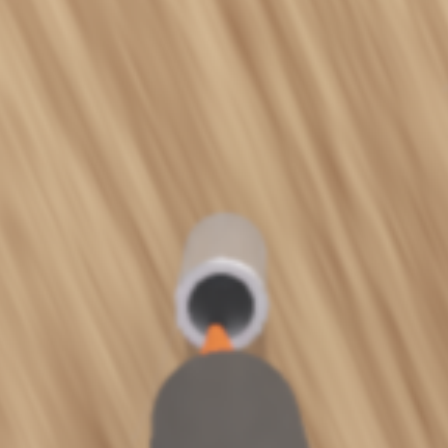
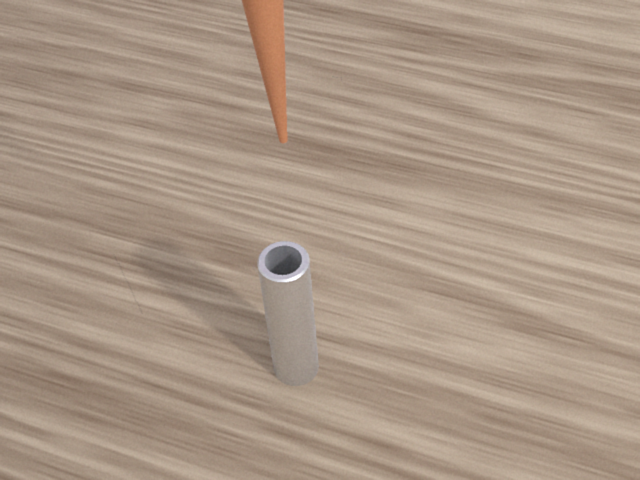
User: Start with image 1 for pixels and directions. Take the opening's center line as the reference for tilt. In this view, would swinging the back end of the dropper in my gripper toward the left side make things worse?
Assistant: No

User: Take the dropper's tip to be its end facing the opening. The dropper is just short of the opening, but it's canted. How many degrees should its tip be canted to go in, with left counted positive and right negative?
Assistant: -2.1°

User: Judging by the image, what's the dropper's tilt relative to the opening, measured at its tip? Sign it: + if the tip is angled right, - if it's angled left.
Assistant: -2.1°

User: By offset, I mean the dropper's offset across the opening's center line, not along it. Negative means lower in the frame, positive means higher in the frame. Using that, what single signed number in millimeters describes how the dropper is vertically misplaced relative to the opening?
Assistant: +4.7 mm
